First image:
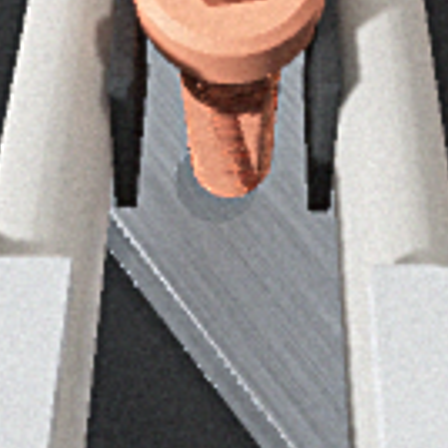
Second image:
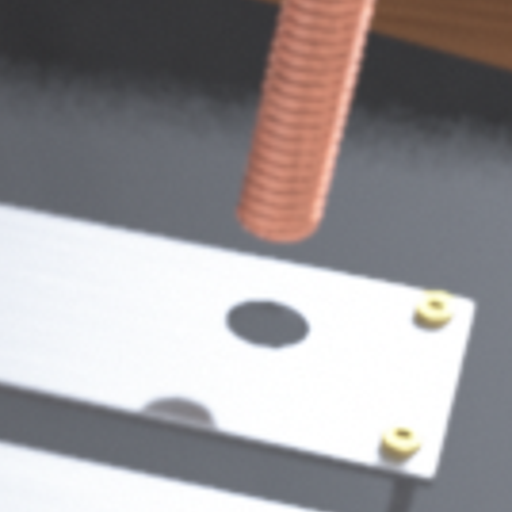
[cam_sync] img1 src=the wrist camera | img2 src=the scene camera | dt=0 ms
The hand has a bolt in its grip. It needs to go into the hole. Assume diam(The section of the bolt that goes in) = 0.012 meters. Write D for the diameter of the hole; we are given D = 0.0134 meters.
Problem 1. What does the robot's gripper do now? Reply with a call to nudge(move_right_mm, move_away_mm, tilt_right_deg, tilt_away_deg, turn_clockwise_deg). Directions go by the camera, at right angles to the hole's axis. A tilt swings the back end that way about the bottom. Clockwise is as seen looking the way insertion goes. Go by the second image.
nudge(1.9, 0.4, -1, -2, 0)
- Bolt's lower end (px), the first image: (231, 158)
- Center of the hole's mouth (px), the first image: (216, 180)
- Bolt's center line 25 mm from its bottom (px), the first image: (230, 111)
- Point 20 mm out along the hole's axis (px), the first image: (220, 148)
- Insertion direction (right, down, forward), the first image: [-0.04, 0.34, 0.94]
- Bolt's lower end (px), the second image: (276, 220)
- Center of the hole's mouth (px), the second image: (267, 323)
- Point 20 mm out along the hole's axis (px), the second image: (290, 214)
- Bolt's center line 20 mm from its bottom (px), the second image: (304, 102)
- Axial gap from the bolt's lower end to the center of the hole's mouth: 18.8 mm
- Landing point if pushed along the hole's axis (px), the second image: (254, 323)
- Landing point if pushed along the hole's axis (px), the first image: (226, 187)
